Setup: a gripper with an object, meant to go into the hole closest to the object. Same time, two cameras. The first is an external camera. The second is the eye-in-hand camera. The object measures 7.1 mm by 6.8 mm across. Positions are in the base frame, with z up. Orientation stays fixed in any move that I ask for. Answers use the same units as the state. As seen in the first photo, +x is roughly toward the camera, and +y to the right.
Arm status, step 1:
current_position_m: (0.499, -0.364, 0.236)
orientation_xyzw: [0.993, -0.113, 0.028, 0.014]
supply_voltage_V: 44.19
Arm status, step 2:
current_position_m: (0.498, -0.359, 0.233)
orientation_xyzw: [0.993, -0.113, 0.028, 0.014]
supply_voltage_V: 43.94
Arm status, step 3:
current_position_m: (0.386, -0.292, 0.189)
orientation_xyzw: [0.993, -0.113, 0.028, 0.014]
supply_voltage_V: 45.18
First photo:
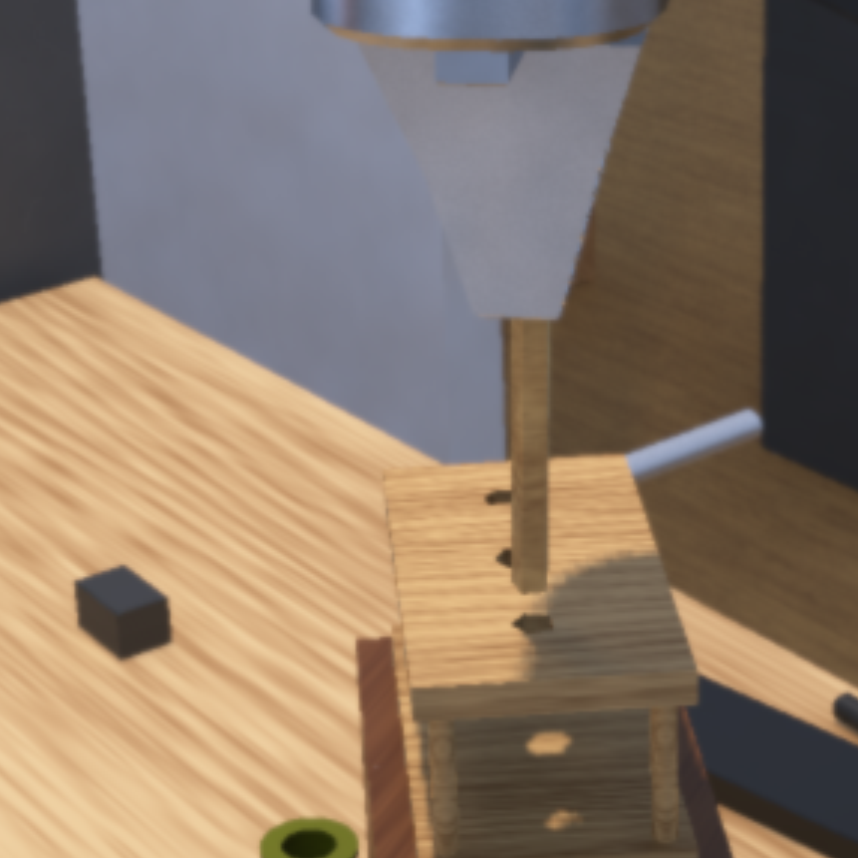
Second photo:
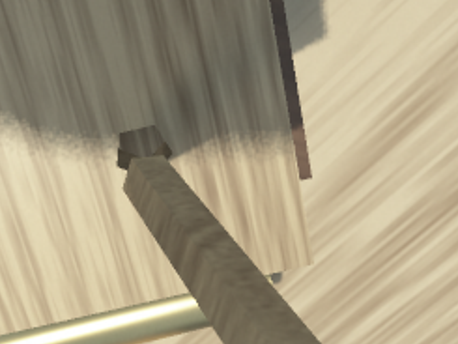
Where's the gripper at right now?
(0.386, -0.292, 0.189)
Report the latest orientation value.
[0.993, -0.113, 0.028, 0.014]
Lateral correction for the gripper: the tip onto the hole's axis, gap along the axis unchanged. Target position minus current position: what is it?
(0.000, 0.000, 0.000)
